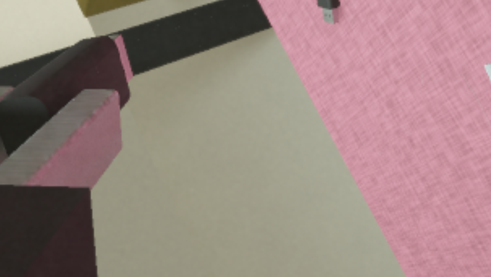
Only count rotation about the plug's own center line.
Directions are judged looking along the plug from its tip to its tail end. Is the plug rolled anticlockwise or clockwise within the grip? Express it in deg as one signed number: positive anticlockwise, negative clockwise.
-11.8
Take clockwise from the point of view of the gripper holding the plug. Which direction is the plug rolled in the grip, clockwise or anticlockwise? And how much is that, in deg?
Anticlockwise, 11.8°
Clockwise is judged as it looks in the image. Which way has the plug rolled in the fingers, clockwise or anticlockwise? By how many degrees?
Anticlockwise, 11.8°
